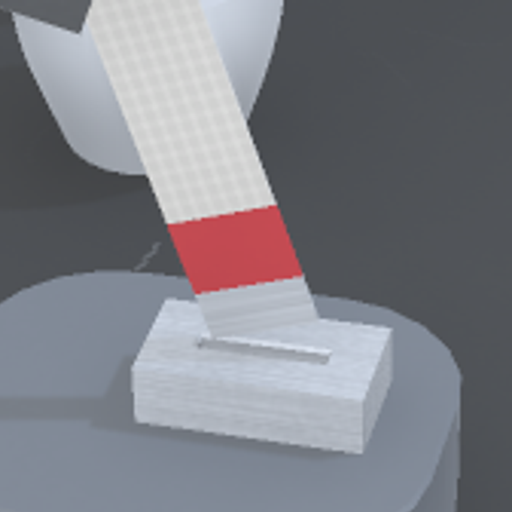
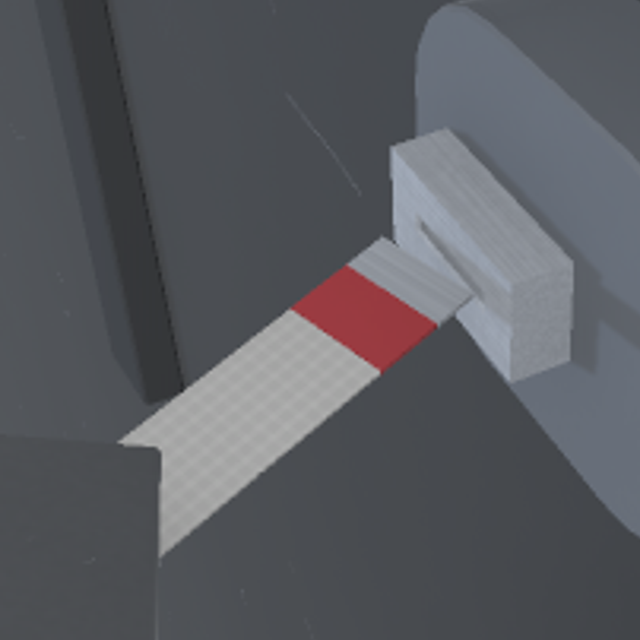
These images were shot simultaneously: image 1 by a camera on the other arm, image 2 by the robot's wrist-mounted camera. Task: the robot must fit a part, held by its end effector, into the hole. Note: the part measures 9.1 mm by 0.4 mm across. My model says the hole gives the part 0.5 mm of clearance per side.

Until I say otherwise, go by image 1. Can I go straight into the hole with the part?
Not yet. Tilt the part's rear end 18.1° to the right and 9.0° toward the viewer, pivoting on its tip. Roll it 2.9° anticlockwise, as seen from its rear end. Then push it straight in.
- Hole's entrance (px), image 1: x=262, y=348
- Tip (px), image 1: x=265, y=329
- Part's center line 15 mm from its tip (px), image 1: x=197, y=153
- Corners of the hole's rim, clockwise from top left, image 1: x=202, y=334, x=328, y=351, x=323, y=362, x=197, y=344
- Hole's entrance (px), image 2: x=448, y=260
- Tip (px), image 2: x=427, y=266
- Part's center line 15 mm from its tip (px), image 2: x=285, y=380
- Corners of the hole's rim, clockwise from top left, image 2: x=416, y=215, x=482, y=293, x=482, y=308, x=416, y=230
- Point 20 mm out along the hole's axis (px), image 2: x=203, y=346
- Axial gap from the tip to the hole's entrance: 2 mm
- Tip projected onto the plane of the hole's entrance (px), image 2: x=446, y=259
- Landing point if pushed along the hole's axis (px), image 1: x=266, y=347
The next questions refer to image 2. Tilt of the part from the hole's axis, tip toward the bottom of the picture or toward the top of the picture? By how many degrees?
16.3° up
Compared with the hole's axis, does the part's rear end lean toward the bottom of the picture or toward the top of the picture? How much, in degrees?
16.3° down
